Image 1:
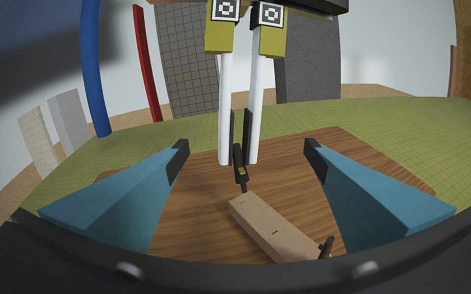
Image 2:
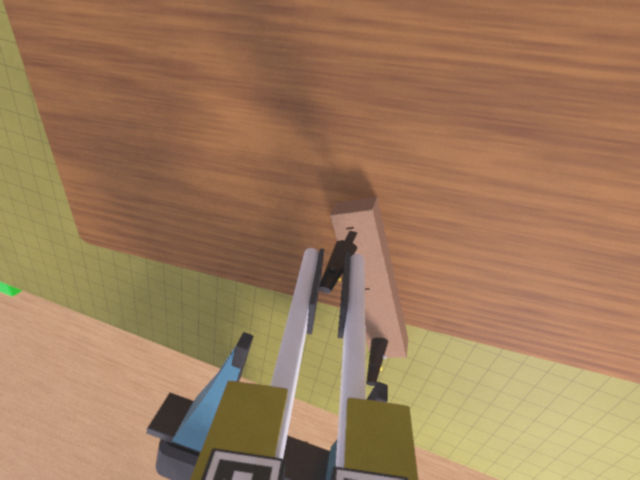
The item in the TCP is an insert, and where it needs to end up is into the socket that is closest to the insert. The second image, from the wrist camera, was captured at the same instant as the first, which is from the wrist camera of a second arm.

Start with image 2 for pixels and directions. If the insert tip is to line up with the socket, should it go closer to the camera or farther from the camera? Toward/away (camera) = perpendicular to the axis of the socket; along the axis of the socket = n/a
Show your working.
Image 2: leading end at [353, 232], socket at [349, 228]
Image 1: leading end at [244, 192], socket at [242, 202]
Let g be the gap along the axis, d the offset away from image 2's camera, and s the offset to the right in image 2
s ≈ 2.6 mm
In image 2 it looks 1.1 mm out along the axis: 0.51 g + 0.86 d - 0.01 s = 1.1
In image 1 it looks 7.9 mm out along the axis: 0.73 g - 0.68 d - 0.09 s = 7.9
Solving: g = 8.0 mm, d = -3.4 mm
=> Farther

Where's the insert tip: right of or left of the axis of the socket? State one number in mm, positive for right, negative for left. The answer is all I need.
2.6

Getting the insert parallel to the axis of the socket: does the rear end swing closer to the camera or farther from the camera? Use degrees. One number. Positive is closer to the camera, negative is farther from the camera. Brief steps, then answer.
If it were straight, the insert would be seen about 31° from end-on
It's seen about 36° from end-on
Its rear end leans 36 - 31 = 5° farther from the camera, so its leading end points closer to the camera
=> 5

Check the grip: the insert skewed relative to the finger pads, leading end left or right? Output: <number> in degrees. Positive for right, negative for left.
13

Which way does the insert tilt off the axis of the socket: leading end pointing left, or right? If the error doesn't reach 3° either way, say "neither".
neither

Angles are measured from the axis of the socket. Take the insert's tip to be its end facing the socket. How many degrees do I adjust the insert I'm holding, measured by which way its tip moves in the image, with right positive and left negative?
-2°

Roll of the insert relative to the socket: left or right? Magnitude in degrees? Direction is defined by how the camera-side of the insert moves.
Hard to tell from this view: probably between 7° right and 39° right. I'd look again from closer, or from another side.
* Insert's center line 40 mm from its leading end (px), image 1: [237, 153]
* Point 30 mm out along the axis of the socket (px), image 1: [238, 173]
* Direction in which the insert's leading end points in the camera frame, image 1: [0.15, 0.85, 0.51]
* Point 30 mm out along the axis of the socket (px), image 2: [336, 257]
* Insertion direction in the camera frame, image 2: [0.28, -0.50, 0.82]
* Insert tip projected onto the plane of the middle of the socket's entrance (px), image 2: [356, 225]
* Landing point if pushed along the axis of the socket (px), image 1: [245, 199]
